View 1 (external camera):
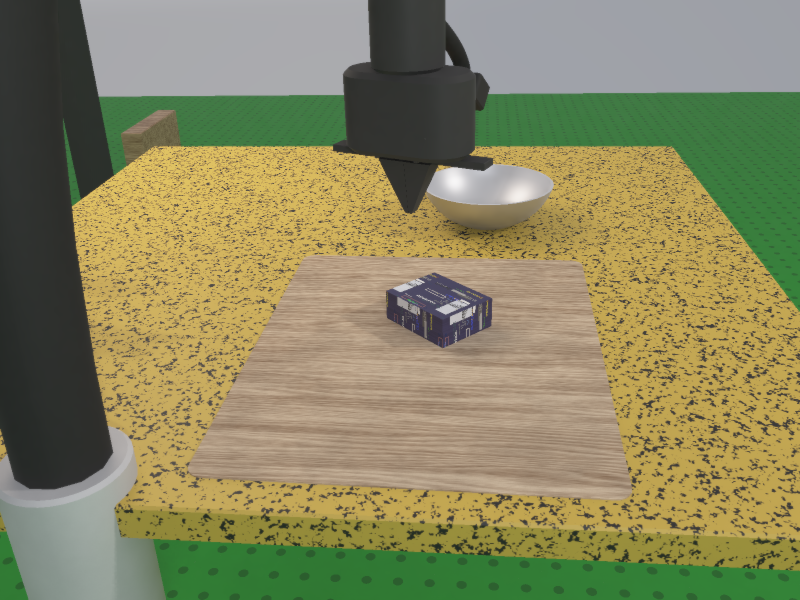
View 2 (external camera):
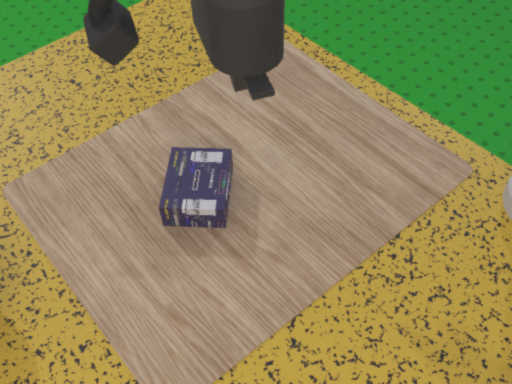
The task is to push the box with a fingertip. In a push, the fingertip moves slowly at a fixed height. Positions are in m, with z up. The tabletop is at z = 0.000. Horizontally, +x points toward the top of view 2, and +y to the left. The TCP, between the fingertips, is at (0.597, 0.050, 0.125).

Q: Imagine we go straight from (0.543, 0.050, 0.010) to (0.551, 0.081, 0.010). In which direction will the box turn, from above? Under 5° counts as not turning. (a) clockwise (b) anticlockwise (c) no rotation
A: a
